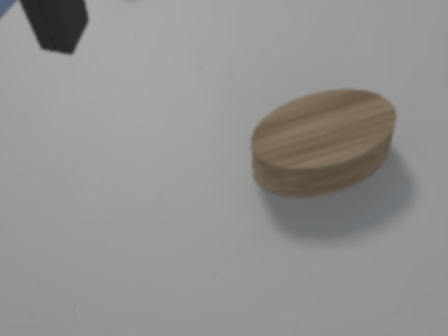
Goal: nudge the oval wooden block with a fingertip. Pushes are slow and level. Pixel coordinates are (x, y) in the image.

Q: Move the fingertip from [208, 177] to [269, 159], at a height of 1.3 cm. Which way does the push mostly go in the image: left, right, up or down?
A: right

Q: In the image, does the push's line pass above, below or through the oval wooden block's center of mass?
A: Through it

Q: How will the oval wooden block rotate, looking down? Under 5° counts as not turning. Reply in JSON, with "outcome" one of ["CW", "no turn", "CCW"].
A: {"outcome": "no turn"}
